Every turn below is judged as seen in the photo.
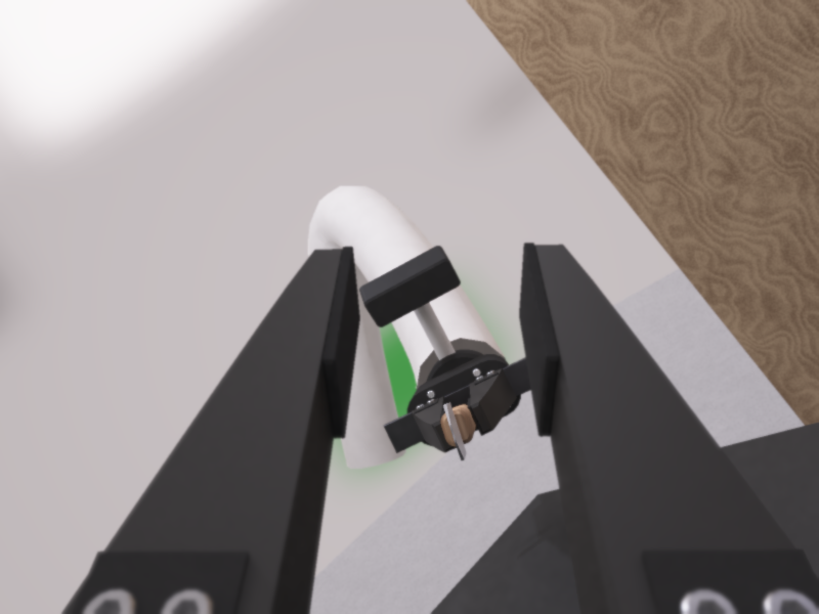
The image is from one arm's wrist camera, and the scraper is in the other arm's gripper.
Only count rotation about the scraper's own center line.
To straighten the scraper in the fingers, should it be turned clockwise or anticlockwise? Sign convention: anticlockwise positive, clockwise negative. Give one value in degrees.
+7.6
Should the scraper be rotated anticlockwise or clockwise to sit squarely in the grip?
Anticlockwise
